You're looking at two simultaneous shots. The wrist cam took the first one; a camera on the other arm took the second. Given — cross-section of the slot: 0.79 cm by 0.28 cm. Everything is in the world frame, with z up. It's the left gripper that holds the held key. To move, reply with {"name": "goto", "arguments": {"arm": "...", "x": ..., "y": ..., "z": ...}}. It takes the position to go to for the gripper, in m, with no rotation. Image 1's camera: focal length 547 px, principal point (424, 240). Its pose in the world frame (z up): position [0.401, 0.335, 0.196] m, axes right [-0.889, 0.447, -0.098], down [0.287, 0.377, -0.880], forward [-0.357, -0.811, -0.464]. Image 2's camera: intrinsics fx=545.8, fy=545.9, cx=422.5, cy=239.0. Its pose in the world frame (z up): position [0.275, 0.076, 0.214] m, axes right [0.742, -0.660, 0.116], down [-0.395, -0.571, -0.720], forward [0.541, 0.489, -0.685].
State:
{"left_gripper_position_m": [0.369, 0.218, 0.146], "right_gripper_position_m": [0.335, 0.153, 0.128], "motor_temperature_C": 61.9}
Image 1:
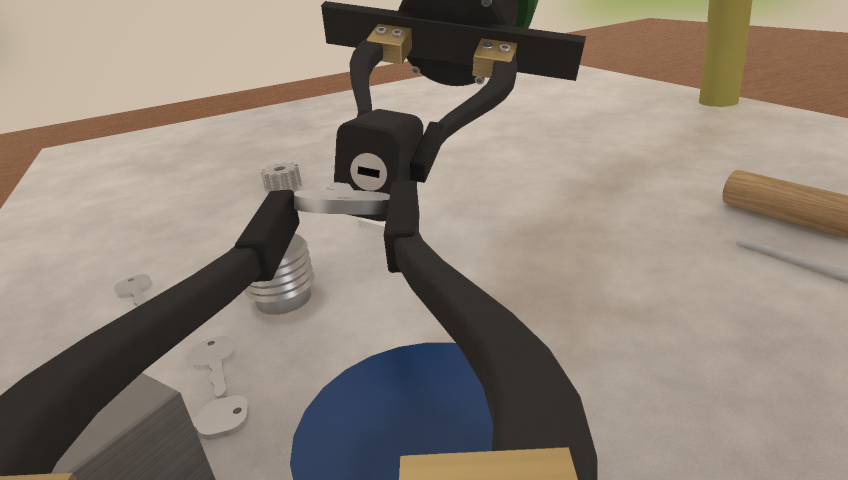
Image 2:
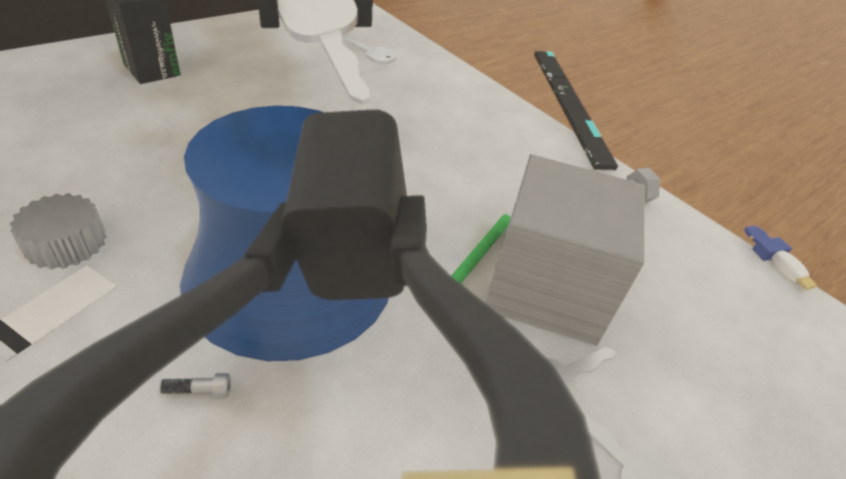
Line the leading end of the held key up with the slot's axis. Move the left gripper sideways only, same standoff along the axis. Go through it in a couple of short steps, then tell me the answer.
Now at [0.369, 0.218, 0.146]
Move by [-0.001, 0.001, -0.001]
x: 0.369 - 0.001 = 0.368
y: 0.218 + 0.001 = 0.219
z: 0.146 - 0.001 = 0.145
Final answer: {"name": "goto", "arguments": {"arm": "left", "x": 0.368, "y": 0.219, "z": 0.145}}
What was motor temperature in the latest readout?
61.9 C
